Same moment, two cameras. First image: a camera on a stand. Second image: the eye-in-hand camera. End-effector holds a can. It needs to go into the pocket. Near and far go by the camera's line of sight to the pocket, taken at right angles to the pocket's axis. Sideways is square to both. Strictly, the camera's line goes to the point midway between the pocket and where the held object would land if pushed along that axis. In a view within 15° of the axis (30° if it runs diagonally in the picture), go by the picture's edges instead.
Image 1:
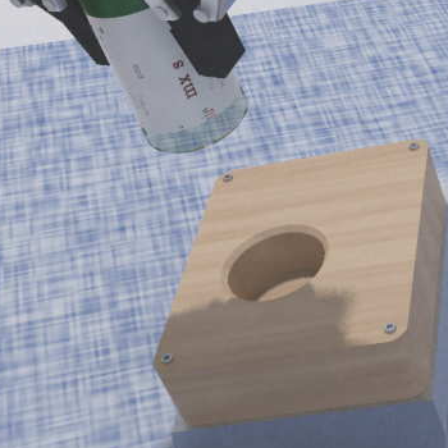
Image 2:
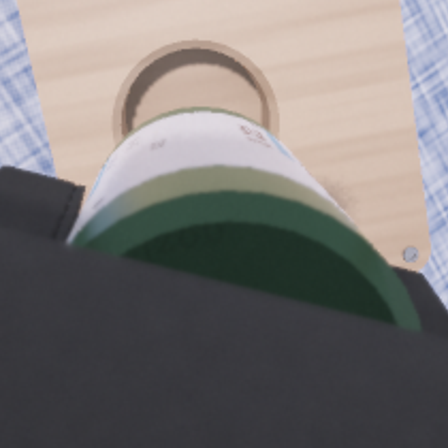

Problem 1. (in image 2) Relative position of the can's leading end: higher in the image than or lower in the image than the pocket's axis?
lower
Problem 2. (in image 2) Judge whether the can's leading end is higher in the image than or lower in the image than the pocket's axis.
lower
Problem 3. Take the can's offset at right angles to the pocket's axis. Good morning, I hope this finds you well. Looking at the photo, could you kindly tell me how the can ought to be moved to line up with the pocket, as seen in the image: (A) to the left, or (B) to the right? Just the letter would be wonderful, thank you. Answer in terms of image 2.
B
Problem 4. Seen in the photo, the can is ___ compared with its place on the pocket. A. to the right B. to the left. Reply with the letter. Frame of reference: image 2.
B
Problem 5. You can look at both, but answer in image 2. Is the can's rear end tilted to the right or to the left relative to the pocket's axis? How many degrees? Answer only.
0°
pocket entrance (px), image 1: (274, 261)
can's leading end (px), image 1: (199, 124)
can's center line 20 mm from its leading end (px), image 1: (176, 72)
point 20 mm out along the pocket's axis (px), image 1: (255, 218)
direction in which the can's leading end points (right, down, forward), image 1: [0.24, 0.79, 0.57]
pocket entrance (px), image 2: (196, 124)
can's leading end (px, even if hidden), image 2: (200, 211)
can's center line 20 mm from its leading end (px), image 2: (205, 247)
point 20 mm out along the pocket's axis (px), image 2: (199, 137)
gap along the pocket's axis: 0.0643 m
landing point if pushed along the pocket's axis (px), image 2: (190, 146)
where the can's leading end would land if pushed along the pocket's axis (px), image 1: (265, 271)
